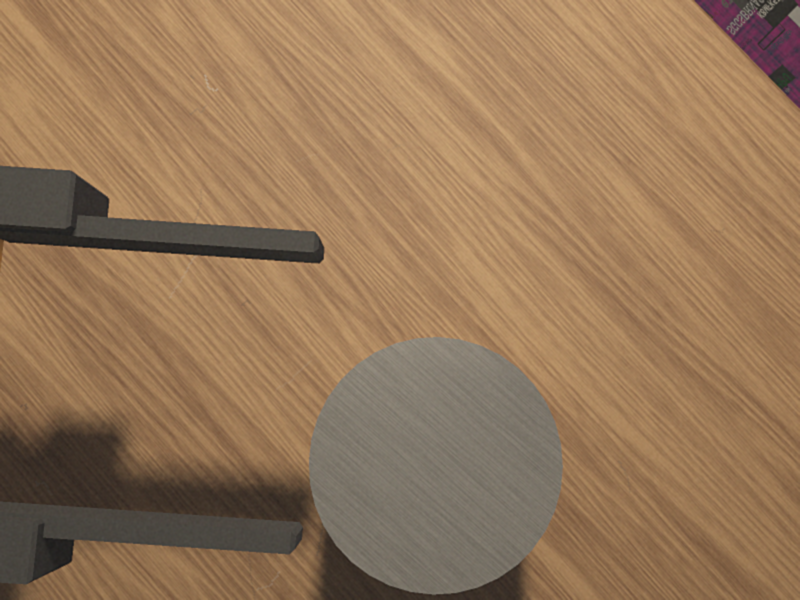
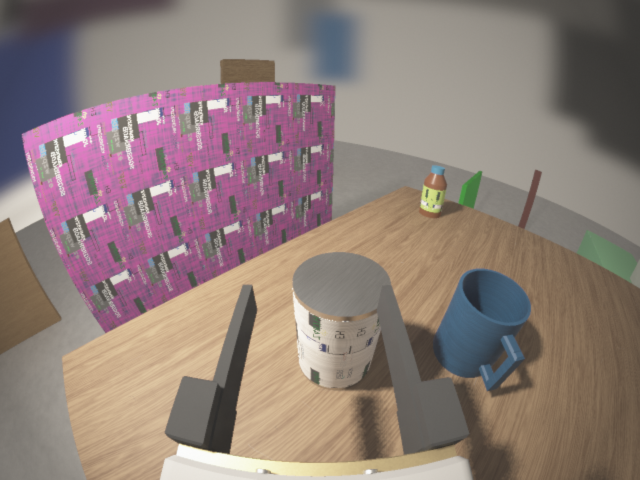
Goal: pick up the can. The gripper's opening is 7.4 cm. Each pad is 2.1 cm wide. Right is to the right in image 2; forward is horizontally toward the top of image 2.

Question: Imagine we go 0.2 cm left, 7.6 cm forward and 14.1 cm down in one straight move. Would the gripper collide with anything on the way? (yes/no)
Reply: yes
